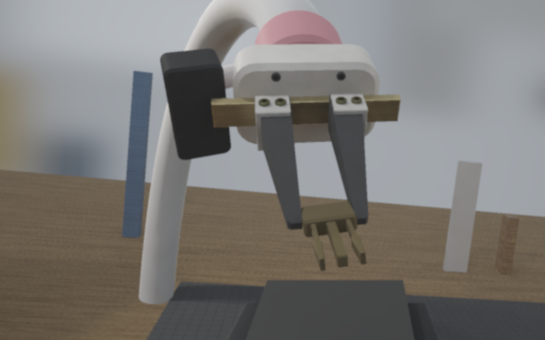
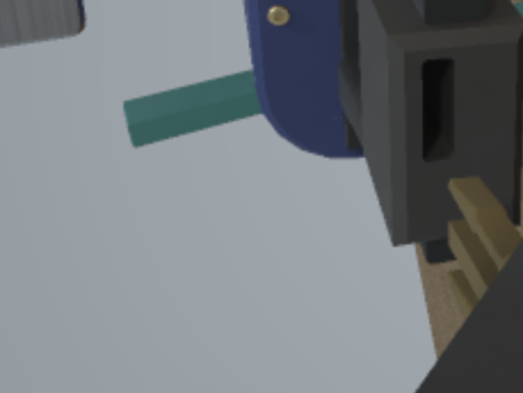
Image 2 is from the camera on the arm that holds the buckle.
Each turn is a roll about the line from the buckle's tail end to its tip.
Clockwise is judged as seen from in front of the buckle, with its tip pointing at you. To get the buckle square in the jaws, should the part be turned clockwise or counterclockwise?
Clockwise
